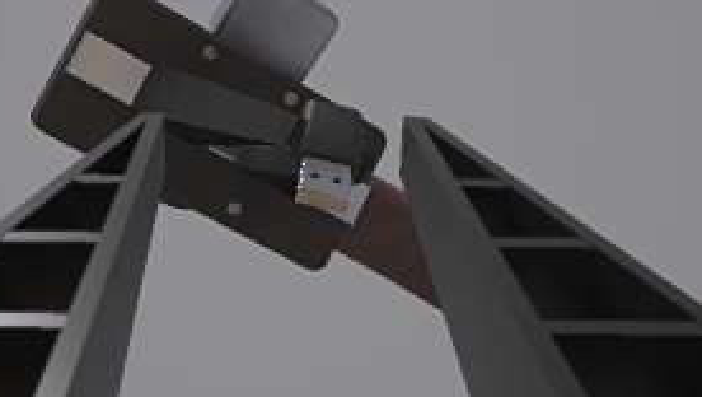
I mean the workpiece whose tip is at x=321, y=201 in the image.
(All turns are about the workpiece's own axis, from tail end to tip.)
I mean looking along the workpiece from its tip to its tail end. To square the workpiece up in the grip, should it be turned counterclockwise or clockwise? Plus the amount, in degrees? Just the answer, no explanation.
21° clockwise

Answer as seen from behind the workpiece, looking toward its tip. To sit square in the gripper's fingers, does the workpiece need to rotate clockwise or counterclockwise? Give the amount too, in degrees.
21° counterclockwise

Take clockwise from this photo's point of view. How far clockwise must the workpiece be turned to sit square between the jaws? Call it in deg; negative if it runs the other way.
21

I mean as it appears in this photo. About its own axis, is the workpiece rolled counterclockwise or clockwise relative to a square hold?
Counterclockwise
